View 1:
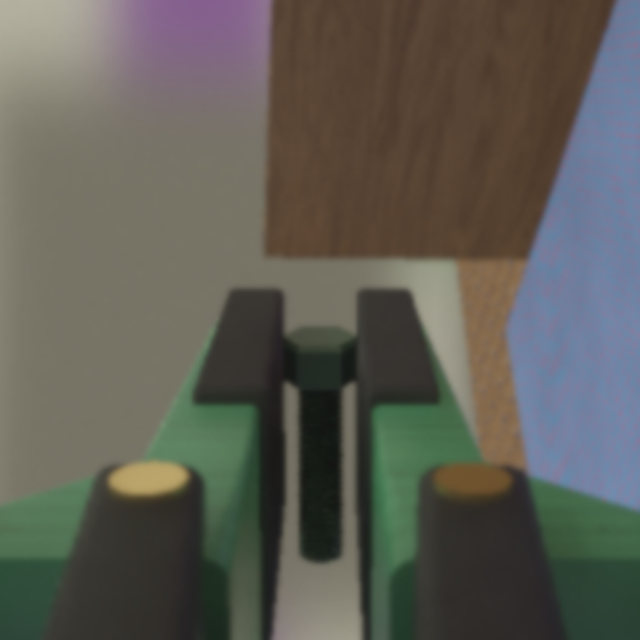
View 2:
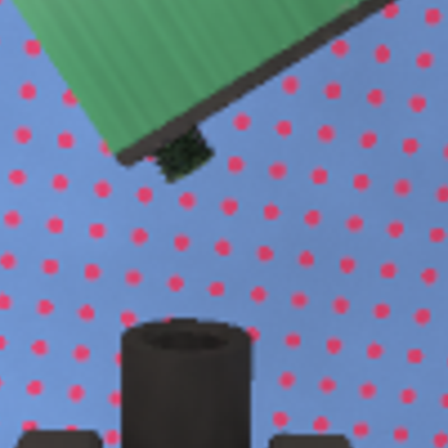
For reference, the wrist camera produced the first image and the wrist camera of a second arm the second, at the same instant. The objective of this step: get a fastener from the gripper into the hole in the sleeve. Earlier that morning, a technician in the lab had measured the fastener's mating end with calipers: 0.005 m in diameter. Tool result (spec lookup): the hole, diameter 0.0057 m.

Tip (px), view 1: [321, 553]
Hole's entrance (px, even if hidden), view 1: [137, 590]
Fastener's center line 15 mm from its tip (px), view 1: [320, 422]
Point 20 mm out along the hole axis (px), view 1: [113, 493]
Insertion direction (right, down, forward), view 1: [0.00, 0.72, 0.69]
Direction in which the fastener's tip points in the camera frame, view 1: [0.00, 0.98, 0.20]
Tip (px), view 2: [191, 168]
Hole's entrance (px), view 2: [186, 337]
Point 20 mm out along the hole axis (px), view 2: [191, 53]
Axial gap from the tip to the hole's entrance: 8 mm
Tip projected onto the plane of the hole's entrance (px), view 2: [189, 265]
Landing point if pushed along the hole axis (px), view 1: [321, 590]

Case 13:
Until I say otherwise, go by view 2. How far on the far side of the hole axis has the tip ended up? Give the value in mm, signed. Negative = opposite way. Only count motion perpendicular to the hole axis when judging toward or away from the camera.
21

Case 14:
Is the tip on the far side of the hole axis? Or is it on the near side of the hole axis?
Far side

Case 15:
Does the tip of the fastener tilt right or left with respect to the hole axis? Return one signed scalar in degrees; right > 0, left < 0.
32

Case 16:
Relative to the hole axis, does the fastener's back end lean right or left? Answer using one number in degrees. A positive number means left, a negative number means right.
32

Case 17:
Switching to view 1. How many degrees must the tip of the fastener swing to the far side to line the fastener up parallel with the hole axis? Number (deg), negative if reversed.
32

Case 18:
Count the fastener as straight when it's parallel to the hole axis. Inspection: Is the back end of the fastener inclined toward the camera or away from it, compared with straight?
The back end is inclined 32° away from the camera.
